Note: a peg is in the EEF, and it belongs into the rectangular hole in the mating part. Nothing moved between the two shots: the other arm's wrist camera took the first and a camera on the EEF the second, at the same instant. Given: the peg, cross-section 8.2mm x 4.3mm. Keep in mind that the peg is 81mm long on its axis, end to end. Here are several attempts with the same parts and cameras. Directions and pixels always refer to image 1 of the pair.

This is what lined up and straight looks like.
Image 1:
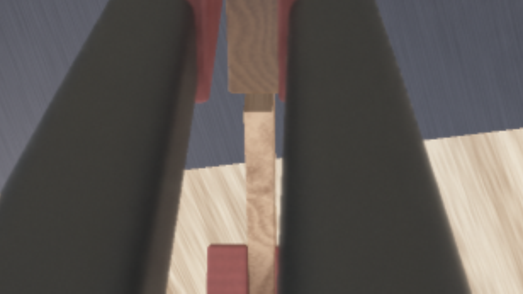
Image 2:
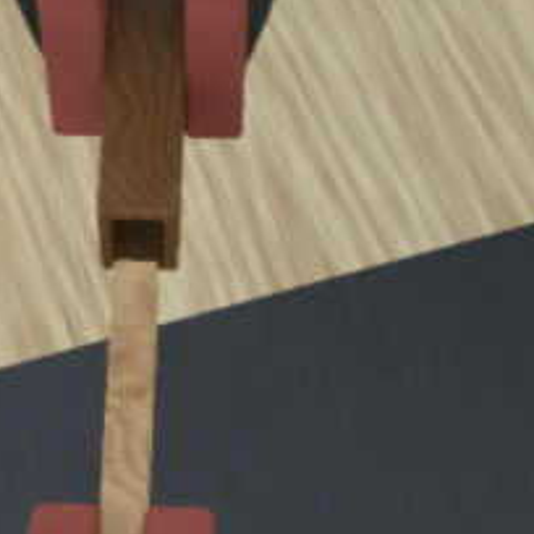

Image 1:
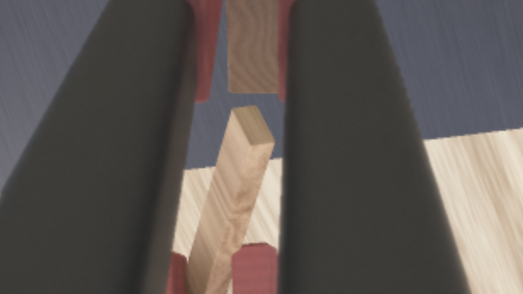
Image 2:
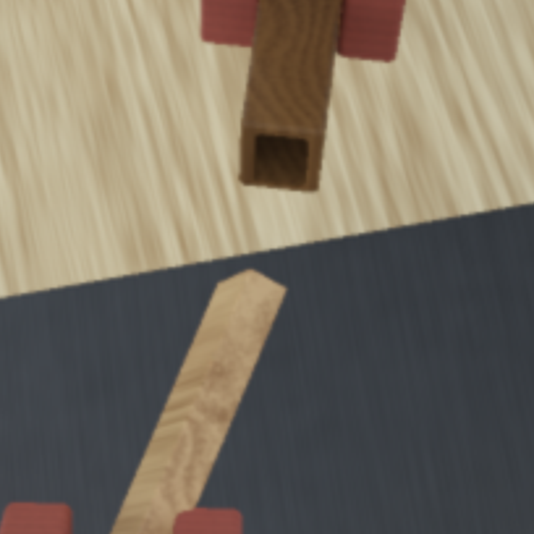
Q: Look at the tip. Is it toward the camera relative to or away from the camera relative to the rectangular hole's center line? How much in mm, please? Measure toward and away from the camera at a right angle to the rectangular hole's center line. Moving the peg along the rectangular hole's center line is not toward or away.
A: Away, 3.6 mm

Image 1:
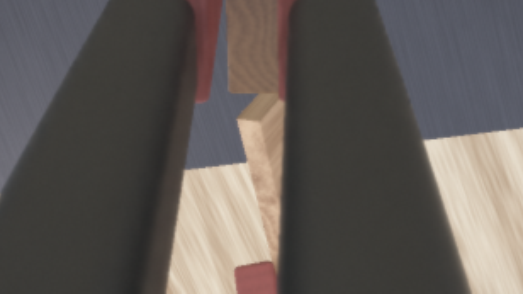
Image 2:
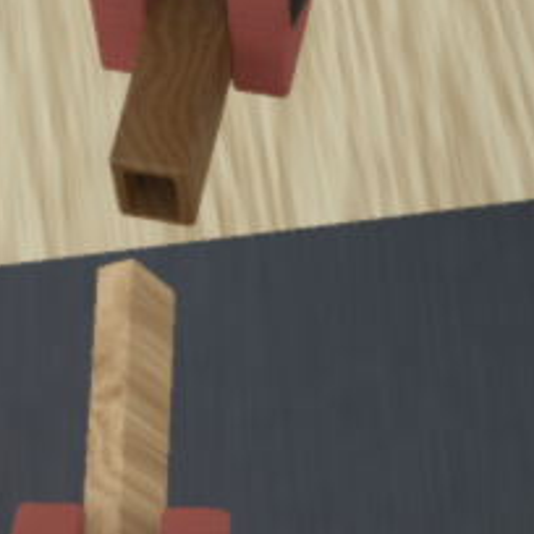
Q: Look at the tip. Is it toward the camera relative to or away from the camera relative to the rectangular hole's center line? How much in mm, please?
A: Away, 2.8 mm

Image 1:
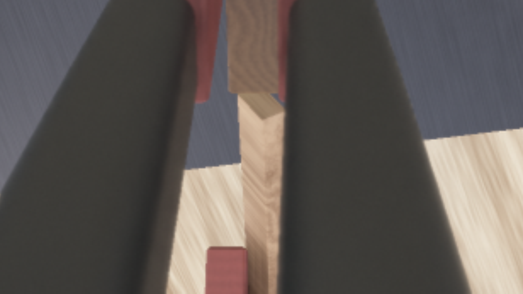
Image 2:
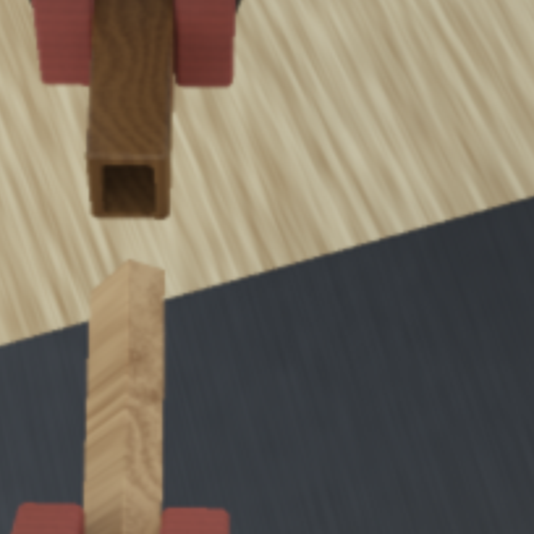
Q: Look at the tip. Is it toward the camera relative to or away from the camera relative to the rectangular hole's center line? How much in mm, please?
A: Away, 3.9 mm

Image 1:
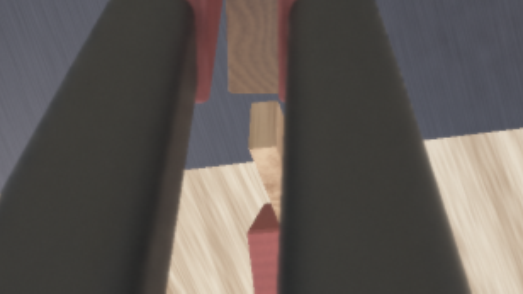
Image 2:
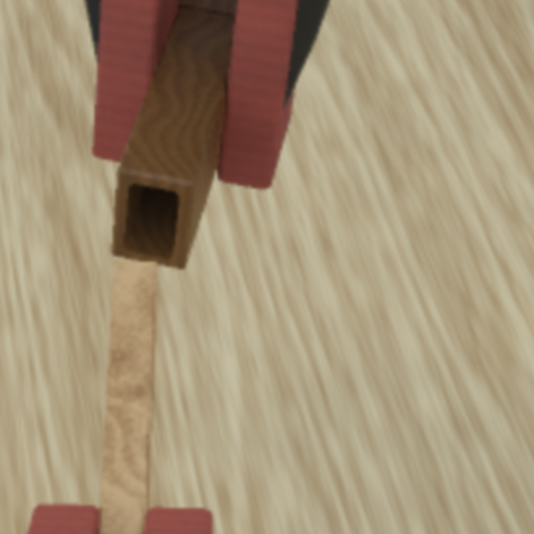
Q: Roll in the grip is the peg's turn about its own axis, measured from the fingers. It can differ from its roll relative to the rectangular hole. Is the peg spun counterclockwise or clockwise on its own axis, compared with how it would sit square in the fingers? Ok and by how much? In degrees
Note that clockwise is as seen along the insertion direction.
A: 0 deg
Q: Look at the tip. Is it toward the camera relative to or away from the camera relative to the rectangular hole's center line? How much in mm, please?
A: Toward, 0.1 mm

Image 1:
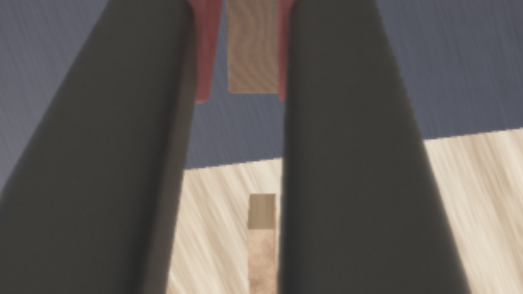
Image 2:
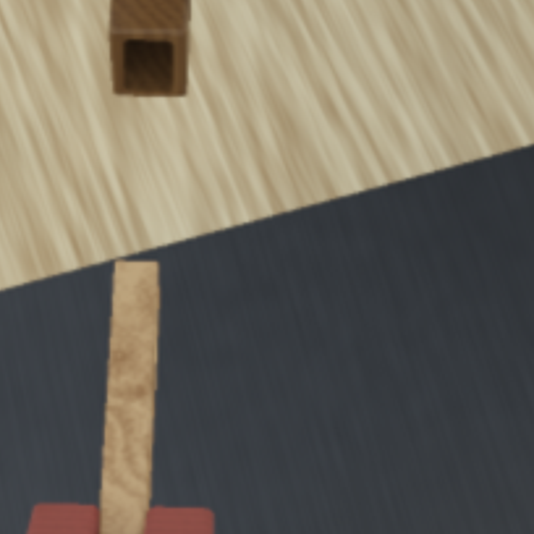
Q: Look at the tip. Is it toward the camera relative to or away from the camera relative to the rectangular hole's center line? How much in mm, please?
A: 0.0 mm
